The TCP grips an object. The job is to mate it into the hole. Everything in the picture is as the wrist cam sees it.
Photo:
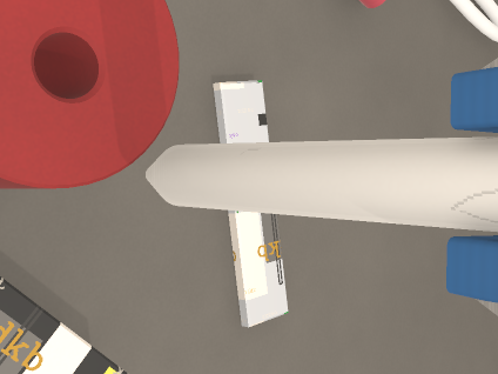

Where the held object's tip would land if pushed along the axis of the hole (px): (148, 174)
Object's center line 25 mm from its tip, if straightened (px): (232, 172)
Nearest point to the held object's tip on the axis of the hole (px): (72, 64)
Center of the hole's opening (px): (69, 65)
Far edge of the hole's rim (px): (100, 63)

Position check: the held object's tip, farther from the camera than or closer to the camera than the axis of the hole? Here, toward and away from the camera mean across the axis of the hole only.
Farther

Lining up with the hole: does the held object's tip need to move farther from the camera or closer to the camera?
Closer
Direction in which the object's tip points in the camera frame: [-0.73, -0.01, 0.68]
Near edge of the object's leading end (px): (145, 175)

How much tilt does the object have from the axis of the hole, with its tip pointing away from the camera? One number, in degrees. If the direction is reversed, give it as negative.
0

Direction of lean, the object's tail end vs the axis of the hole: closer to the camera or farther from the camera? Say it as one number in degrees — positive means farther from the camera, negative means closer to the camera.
0
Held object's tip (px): (151, 174)
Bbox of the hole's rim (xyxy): [36, 31, 101, 98]

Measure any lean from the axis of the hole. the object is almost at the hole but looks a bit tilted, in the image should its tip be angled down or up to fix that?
its tip should be angled down.

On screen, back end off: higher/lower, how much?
Lower, 2°
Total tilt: 2 degrees
